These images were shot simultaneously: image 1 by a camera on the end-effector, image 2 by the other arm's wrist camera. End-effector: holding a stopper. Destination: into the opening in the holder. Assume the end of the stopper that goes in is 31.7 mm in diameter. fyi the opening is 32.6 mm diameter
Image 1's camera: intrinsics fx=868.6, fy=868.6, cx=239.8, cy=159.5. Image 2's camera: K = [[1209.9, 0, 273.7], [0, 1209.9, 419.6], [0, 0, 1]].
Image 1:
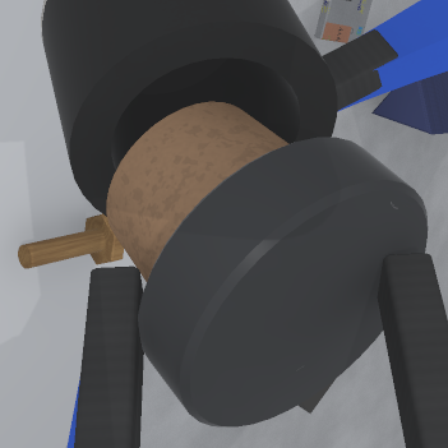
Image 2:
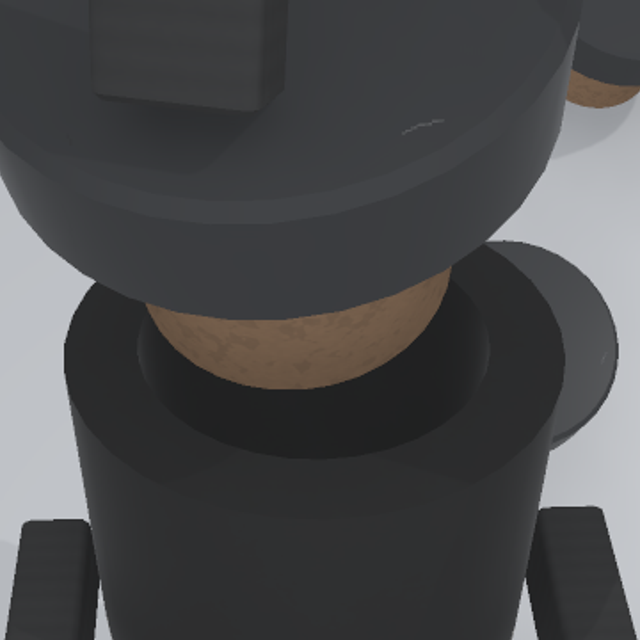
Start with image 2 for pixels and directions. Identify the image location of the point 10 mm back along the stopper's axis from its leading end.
(286, 186)
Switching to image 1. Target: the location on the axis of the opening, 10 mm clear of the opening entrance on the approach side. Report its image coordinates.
(224, 178)
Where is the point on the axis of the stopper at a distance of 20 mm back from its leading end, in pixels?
(257, 252)
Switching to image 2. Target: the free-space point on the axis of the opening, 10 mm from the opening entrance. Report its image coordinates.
(314, 246)
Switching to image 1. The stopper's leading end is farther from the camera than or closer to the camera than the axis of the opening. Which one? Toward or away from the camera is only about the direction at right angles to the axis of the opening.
farther
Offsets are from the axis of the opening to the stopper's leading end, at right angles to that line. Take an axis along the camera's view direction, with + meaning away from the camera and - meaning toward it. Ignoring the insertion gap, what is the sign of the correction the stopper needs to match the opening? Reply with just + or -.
-
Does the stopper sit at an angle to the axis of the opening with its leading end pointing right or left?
left
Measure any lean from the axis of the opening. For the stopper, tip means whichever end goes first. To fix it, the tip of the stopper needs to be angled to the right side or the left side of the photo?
It needs to be angled to the right side.
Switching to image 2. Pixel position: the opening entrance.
(313, 336)
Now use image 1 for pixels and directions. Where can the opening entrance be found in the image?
(208, 138)
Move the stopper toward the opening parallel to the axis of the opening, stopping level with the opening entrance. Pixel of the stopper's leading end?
(178, 158)
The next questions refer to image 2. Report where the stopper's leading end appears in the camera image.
(294, 255)
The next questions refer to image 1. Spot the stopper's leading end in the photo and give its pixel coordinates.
(185, 178)
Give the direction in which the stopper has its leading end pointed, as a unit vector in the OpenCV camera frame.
[-0.58, -0.55, 0.61]
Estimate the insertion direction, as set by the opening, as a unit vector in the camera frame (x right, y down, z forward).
[-0.29, -0.66, 0.69]
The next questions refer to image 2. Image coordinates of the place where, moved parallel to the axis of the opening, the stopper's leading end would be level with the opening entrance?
(294, 296)
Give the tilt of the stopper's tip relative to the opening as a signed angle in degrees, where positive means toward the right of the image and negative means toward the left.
+4°
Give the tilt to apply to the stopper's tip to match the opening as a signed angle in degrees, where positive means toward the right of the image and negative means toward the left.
-4°
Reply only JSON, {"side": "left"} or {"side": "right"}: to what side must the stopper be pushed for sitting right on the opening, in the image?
{"side": "right"}
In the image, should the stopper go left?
No
